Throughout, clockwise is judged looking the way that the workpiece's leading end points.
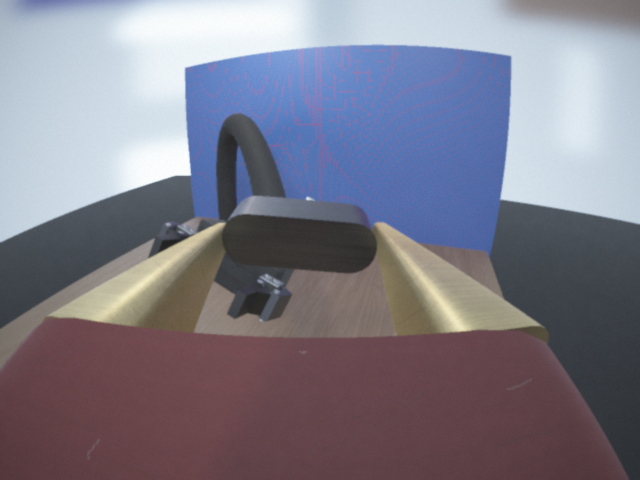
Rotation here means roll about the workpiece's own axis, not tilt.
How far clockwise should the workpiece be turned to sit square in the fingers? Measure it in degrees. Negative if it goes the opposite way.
-5
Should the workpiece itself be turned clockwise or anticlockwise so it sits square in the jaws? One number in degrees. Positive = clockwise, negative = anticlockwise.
-5
